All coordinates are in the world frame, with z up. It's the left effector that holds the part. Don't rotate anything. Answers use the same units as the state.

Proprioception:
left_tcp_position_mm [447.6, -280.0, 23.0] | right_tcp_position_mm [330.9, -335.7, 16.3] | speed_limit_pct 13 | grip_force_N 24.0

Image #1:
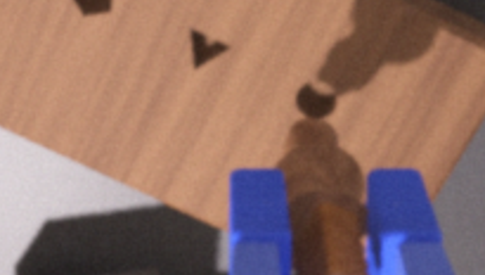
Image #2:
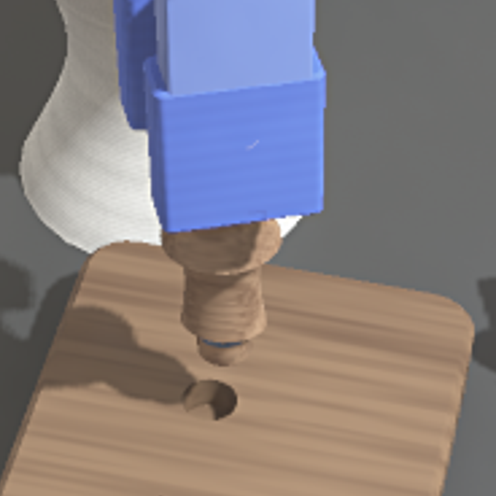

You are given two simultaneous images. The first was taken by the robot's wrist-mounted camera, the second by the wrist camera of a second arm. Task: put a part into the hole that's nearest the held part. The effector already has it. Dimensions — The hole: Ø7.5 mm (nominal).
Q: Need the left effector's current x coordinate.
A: 447.6

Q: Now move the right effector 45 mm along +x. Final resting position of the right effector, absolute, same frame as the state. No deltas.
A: [375.9, -335.7, 16.3]

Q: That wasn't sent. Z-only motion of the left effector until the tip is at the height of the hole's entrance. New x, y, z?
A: [447.6, -280.0, 12.7]
